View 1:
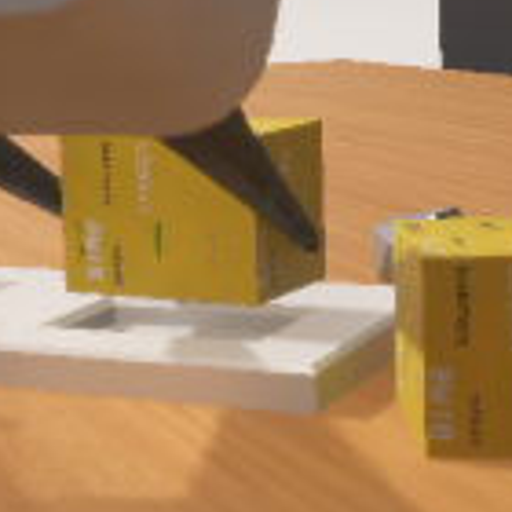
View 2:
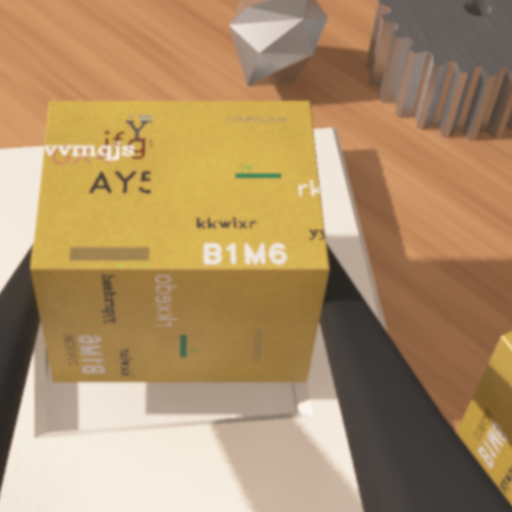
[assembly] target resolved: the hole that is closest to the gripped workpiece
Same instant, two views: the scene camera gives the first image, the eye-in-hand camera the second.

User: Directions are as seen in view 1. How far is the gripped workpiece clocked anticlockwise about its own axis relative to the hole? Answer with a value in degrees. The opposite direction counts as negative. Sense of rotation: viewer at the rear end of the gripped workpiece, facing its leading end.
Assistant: -5
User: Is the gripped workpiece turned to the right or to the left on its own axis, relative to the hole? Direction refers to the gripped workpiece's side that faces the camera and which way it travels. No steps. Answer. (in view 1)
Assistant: Left
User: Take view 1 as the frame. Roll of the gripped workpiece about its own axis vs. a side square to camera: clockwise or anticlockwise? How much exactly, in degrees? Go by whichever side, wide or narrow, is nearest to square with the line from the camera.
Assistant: Clockwise, 26°
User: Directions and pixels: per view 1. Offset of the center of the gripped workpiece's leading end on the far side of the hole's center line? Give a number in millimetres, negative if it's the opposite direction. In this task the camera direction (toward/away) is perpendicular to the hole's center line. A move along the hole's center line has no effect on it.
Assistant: 1.3
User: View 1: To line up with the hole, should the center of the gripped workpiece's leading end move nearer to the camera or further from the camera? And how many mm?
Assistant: Nearer, 1.3 mm
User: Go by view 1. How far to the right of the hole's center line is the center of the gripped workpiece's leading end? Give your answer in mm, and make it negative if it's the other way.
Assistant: 3.6
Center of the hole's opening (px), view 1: [179, 316]
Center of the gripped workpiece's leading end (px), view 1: [195, 286]
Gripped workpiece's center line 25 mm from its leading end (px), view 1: [191, 172]
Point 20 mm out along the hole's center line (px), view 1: [176, 225]
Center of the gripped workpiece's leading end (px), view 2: [179, 299]
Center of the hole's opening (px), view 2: [165, 330]
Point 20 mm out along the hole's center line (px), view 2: [164, 269]
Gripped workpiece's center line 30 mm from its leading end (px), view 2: [179, 197]
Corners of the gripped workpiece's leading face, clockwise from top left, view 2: [66, 225], [292, 225], [306, 383], [52, 383]
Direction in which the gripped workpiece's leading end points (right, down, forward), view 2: [0.00, 0.63, 0.77]
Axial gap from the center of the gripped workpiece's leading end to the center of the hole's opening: 6.4 mm
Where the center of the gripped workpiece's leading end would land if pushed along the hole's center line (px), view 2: [179, 318]
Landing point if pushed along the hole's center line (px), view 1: [196, 315]
